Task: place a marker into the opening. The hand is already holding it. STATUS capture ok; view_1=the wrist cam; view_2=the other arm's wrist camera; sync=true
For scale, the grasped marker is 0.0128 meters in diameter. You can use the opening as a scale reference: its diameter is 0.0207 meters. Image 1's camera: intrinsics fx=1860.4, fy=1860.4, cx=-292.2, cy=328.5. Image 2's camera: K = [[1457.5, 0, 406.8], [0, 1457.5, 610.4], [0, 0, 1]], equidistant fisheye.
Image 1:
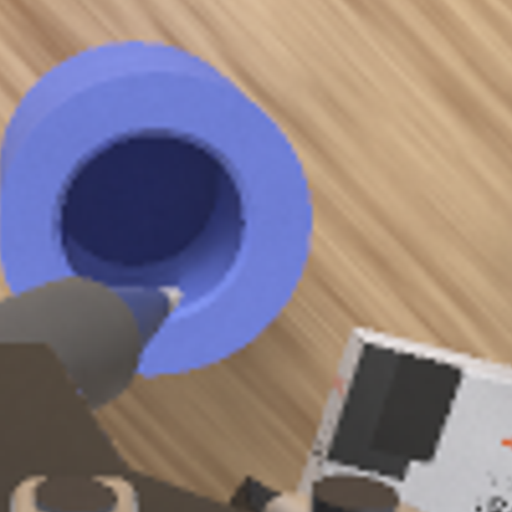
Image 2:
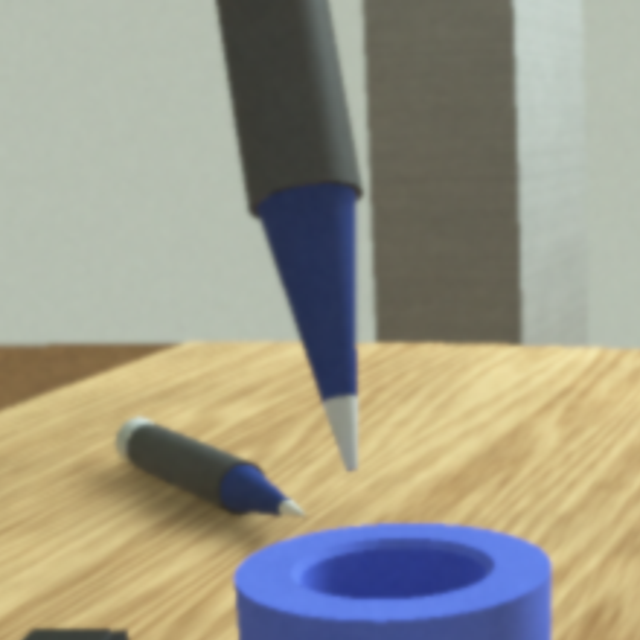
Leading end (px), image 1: (176, 295)
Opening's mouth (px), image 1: (152, 226)
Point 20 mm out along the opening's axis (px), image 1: (166, 261)
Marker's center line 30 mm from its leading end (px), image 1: (76, 343)
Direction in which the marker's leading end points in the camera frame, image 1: [0.53, -0.17, 0.83]
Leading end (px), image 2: (351, 469)
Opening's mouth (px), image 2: (392, 566)
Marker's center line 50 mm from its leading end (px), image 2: (279, 43)
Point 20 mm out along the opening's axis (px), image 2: (385, 389)
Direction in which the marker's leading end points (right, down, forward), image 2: [0.17, 0.98, -0.04]
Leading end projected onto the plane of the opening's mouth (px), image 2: (356, 579)
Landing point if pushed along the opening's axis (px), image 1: (167, 272)

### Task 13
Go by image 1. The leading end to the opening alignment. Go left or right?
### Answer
Left

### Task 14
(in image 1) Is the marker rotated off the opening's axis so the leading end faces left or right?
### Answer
Right

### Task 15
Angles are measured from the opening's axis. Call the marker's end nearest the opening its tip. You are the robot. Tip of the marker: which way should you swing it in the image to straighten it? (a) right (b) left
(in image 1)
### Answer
b

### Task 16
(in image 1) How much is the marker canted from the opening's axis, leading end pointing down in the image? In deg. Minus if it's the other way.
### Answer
2

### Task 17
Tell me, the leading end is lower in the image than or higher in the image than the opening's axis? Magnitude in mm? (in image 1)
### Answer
Lower, 5.3 mm

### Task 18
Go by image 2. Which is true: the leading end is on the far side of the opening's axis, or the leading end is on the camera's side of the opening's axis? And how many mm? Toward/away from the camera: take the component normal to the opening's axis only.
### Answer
Camera's side, 4.0 mm

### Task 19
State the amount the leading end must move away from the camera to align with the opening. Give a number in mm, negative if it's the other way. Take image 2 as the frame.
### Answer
4.0

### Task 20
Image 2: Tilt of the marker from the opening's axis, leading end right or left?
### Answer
Right
